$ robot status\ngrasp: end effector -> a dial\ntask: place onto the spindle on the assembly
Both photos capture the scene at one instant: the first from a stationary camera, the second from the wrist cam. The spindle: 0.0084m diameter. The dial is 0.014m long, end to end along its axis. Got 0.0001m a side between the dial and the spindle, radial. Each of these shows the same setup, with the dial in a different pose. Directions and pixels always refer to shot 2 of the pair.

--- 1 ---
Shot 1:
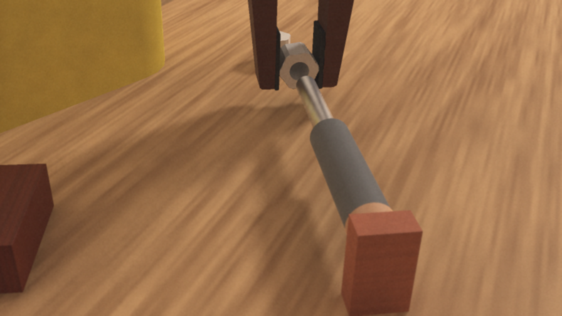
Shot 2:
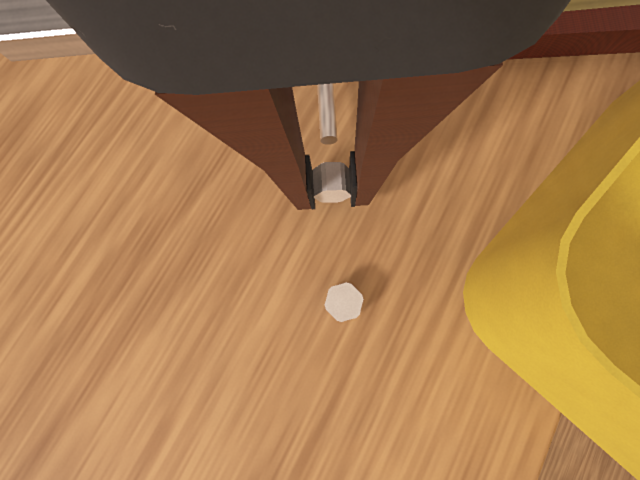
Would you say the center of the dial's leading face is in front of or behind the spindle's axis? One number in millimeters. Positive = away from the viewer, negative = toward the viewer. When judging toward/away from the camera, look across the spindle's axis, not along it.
0.0
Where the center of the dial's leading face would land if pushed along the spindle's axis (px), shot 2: [329, 140]
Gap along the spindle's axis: 15.4 mm

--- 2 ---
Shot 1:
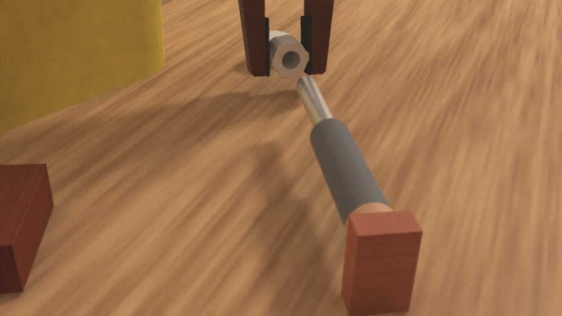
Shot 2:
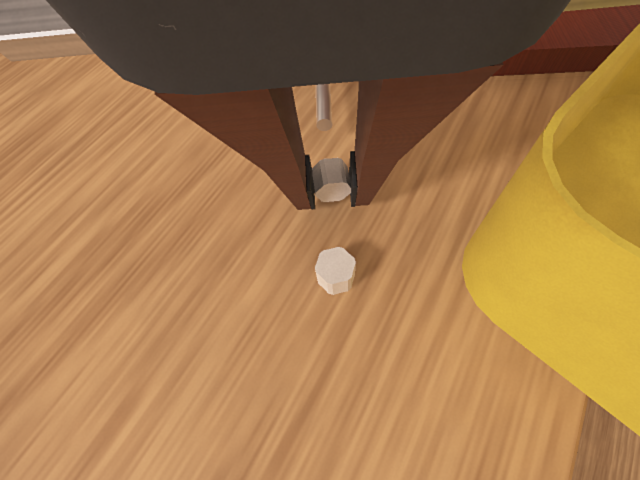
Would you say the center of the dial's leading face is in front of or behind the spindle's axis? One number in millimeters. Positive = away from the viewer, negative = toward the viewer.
0.0
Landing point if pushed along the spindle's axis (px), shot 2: [327, 124]
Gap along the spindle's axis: 29.1 mm
